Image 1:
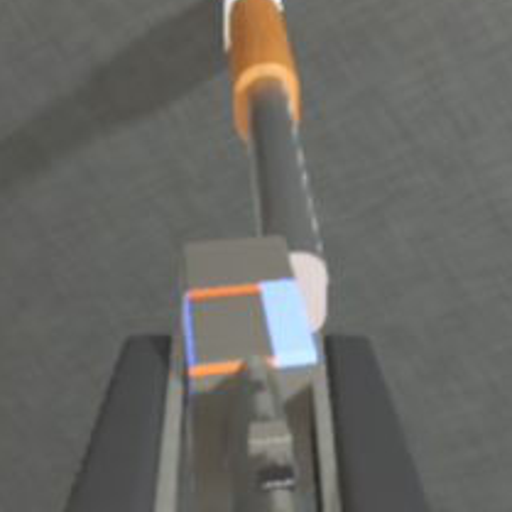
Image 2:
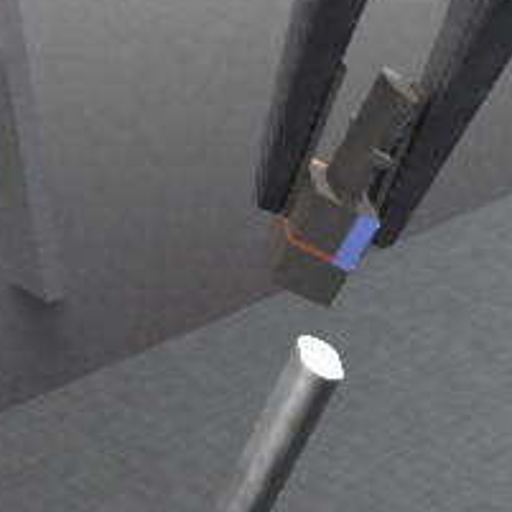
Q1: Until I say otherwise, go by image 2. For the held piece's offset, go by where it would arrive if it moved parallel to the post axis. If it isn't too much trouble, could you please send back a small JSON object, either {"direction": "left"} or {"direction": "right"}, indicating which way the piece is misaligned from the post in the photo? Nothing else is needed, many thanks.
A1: {"direction": "left"}
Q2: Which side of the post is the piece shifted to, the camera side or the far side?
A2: The far side, 5.9 mm.
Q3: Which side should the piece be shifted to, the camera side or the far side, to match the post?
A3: The camera side, 5.9 mm.
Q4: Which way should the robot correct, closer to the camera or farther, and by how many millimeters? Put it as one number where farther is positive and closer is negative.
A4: -5.9 mm
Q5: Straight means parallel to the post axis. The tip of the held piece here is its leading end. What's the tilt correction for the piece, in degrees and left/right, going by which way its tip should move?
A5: 4° right
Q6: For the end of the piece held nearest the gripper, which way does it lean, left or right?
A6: right
